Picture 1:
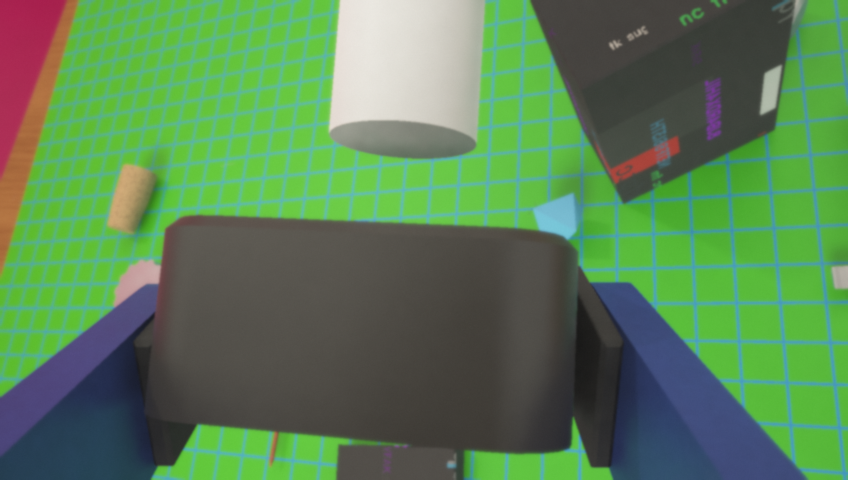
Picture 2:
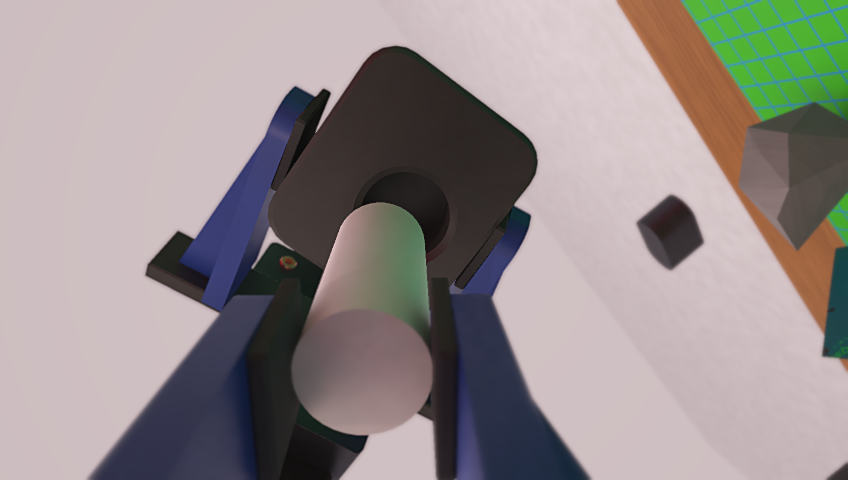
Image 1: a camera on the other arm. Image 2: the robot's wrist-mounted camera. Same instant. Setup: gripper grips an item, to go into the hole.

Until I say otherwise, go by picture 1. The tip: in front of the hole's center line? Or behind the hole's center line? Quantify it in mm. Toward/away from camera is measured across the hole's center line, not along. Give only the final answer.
4.1 mm in front
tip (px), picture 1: (403, 141)
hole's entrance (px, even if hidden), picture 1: (422, 246)
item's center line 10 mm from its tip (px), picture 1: (409, 56)
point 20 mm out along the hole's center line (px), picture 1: (433, 82)
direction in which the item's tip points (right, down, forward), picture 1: [-0.07, 0.99, -0.11]
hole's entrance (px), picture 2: (405, 218)
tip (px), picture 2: (380, 245)
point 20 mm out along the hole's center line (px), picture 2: (404, 247)
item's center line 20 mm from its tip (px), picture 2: (375, 283)
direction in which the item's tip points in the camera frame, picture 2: [-0.01, -0.30, 0.95]
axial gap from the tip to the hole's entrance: 11.3 mm
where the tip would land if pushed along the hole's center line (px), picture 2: (383, 228)
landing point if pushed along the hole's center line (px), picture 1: (396, 240)
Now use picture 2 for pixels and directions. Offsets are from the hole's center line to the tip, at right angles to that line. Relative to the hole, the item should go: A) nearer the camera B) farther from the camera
A
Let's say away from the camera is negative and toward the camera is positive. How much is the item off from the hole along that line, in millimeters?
-2.7 mm
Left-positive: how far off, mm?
4.3 mm
